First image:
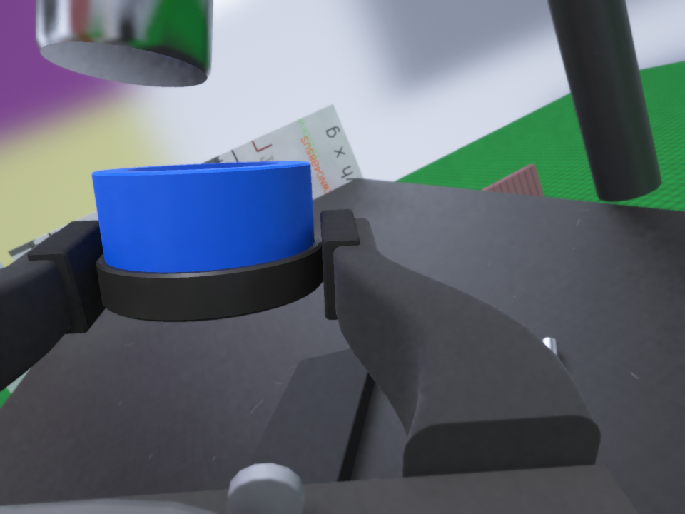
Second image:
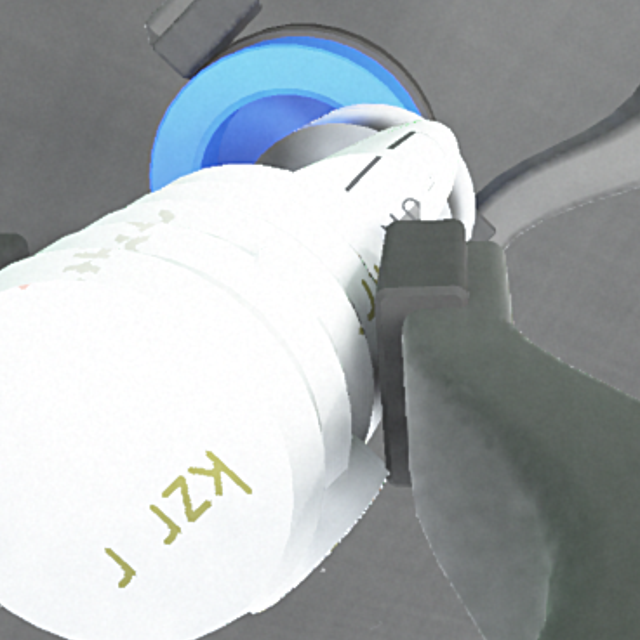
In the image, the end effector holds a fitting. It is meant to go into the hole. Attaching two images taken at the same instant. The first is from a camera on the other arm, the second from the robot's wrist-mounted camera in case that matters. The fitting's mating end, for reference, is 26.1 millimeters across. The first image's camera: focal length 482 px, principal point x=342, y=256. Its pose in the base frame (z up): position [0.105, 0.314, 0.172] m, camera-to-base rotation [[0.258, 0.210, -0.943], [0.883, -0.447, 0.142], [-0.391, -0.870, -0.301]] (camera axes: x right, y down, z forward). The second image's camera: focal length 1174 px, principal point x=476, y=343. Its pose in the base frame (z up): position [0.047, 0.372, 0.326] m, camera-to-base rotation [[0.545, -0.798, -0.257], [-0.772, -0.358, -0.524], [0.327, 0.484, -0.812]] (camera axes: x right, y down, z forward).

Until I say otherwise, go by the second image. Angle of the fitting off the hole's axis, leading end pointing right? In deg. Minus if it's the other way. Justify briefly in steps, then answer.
Leading end at x=377, y=203
50 mm back along its center line: x=254, y=321
If it were straight, that would be at x=341, y=316
The difference has a component of 88.6 px left
At about 11.17 px/mm, that's 88.6 / 11.17 = 7.9 mm
Its back end leans asin(7.9 / 50) = 9° that way, so its leading end points right
Final answer: 9

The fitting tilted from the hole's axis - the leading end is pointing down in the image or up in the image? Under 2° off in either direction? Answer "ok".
ok

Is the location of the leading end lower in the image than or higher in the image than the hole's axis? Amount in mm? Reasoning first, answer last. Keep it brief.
Leading end at x=377, y=203, hole at x=290, y=188
Gap along the axis ≈ 16.6 mm
Pushed straight in, it lands at x=384, y=179
Its miss has a component of 8.1 px up in the image
Scale that way ≈ 6.91 px/mm
Offset = 8.1 / 6.91 = 1.2 mm
Final answer: Higher, 1.2 mm
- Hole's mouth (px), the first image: x=206, y=166
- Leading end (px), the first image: x=129, y=67
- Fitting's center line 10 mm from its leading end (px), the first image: x=129, y=4
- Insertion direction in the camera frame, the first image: [0.04, 0.97, 0.23]
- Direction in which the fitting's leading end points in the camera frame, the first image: [-0.06, 0.99, 0.10]
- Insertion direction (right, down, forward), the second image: [-0.02, -0.32, 0.95]
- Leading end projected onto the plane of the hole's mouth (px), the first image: x=142, y=170

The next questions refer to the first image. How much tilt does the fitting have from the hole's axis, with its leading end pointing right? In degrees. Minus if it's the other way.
-8

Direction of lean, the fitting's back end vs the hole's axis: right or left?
Right
